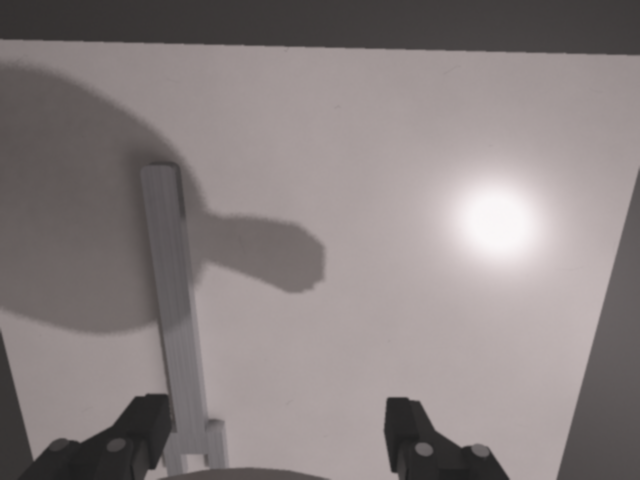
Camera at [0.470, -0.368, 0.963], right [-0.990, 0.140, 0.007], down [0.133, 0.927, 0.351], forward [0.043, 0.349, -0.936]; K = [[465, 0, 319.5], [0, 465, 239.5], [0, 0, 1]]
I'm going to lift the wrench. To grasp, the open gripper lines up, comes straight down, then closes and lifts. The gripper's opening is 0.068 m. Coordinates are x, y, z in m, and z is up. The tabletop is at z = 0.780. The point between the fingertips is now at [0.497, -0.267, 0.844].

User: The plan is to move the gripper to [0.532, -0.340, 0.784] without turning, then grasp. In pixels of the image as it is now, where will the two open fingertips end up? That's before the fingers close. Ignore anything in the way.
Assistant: [79, 163] and [256, 167]

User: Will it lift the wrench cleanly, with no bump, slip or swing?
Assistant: Yes.
